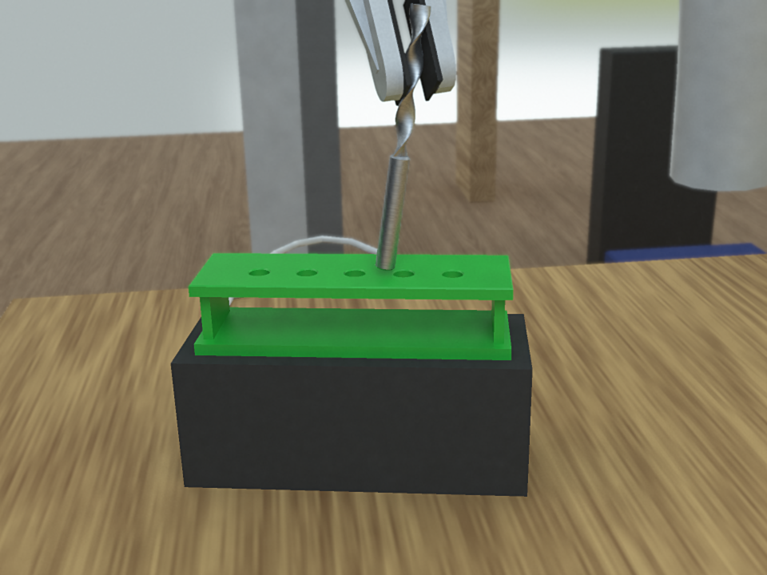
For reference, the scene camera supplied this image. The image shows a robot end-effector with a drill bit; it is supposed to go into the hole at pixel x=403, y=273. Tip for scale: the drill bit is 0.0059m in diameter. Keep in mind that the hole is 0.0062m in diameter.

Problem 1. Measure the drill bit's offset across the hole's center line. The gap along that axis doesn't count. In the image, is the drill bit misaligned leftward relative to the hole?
Yes
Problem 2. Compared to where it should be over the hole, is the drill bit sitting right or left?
left
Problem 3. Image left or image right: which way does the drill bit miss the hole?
Image left
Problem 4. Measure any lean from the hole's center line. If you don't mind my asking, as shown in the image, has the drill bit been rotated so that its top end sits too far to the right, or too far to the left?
Its top end sits 8° too far to the right.
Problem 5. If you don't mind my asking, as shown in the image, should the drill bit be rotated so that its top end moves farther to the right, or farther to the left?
Its top end should move 8° farther to the left.
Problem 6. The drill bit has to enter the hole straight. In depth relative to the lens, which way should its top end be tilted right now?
Toward the lens
